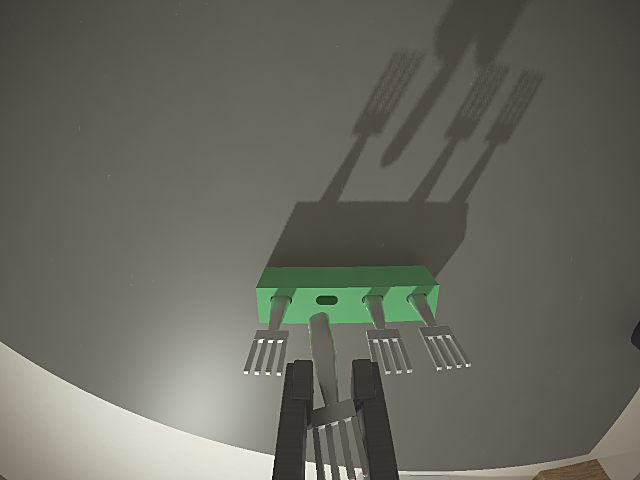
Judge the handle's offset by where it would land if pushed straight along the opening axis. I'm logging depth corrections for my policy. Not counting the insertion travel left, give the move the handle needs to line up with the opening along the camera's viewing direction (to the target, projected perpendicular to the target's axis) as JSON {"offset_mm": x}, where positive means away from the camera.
{"offset_mm": 1.9}

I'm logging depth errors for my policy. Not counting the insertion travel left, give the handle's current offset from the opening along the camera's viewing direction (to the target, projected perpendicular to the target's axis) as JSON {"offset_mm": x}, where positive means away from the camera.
{"offset_mm": -1.9}

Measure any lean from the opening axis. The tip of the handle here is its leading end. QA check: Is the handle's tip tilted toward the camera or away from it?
The tip is tilted 2° toward the camera.

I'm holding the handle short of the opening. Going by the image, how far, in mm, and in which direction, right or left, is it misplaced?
5.7 mm, left

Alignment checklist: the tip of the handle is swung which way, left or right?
left

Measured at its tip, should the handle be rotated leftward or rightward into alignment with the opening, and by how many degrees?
Rightward, 5°

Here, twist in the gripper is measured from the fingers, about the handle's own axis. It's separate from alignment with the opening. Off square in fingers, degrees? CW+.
-19°

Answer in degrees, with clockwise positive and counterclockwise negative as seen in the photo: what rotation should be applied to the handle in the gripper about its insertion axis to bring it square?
+19°

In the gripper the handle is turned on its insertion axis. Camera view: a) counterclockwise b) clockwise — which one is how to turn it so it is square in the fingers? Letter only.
b

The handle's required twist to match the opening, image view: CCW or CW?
CW

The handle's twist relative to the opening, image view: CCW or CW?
CCW
